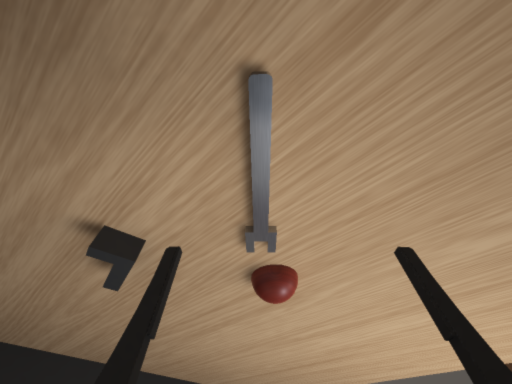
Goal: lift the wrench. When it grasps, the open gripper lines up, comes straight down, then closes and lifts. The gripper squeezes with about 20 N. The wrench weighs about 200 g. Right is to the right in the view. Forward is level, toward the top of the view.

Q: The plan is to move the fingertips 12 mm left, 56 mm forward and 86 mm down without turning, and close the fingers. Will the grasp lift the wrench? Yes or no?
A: No

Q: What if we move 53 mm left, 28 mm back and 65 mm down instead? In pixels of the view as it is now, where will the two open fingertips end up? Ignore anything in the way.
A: (145, 200) and (269, 200)

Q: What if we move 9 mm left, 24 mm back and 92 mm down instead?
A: (206, 176) and (319, 176)

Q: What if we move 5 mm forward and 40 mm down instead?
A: (198, 185) and (364, 185)

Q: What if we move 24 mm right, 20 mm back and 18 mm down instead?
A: (239, 245) and (407, 245)
